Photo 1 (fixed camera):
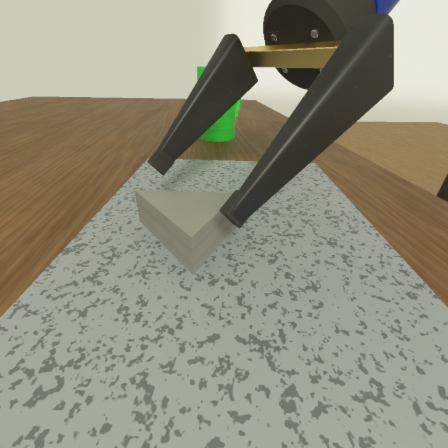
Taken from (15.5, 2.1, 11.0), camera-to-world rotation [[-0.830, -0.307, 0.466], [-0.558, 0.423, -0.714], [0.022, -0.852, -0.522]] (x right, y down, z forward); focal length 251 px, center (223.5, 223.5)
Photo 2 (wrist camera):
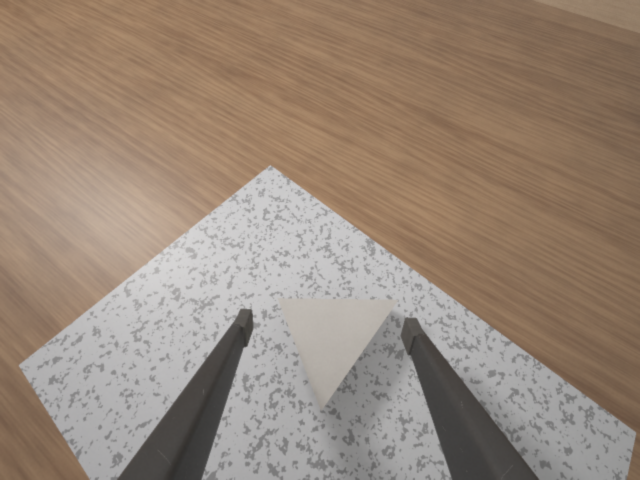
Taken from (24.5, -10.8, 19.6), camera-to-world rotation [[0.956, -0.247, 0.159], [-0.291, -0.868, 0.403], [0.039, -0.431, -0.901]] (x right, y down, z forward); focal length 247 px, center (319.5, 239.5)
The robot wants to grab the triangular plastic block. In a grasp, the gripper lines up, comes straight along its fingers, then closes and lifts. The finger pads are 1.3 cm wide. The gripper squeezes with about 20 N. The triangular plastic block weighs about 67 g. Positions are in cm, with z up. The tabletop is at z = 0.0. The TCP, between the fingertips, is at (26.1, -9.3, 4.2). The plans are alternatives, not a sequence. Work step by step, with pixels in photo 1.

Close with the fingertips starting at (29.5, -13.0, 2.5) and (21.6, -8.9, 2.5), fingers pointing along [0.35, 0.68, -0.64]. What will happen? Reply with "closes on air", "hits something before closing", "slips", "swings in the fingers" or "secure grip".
Open fingertips: (184, 183) and (239, 235)
Their height above the table: 2.5 cm
Way in: clear.
The fingers overlap it by 1.2 cm from their tips.
They meet a corner or a slope.
That's too steep for friction to hold.
Answer: slips

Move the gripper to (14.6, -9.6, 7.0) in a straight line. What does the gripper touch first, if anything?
Path of the gripper's tip: (185, 189) to (403, 191)
Height above the table: 4.2 cm to 7.0 cm
Nothing is in the way.
Answer: Nothing

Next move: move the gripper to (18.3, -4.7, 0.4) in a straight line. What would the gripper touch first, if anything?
Path of the gripper's tip: (185, 189) to (249, 338)
Height above the table: 4.2 cm to 0.4 cm
After 2.1 cm, a finger hits the triangular plastic block at (168, 191).
Answer: The triangular plastic block

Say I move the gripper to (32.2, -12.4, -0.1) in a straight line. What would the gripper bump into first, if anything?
Path of the gripper's tip: (185, 189) to (160, 204)
Height above the table: 4.2 cm to -0.1 cm
After 2.5 cm, a finger hits the triangular plastic block at (209, 220).
Answer: The triangular plastic block
